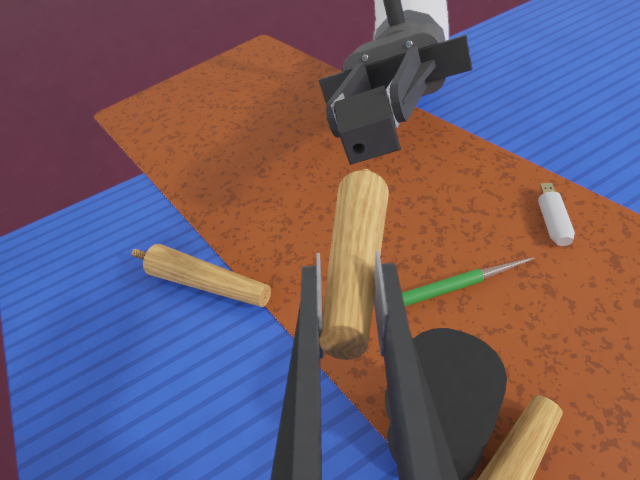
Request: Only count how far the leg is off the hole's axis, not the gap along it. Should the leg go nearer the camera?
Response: No

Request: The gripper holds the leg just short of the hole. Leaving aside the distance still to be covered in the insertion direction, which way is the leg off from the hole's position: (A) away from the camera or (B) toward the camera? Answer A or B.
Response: B

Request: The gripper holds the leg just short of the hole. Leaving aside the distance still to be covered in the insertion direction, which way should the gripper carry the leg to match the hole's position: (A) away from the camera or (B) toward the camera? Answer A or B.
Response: A

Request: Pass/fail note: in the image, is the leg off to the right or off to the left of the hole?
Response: Off to the right

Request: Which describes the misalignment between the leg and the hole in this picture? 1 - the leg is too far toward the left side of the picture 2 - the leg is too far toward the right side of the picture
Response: 2

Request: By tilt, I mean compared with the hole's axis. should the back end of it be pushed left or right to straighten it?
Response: right

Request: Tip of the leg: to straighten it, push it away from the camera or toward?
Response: Toward
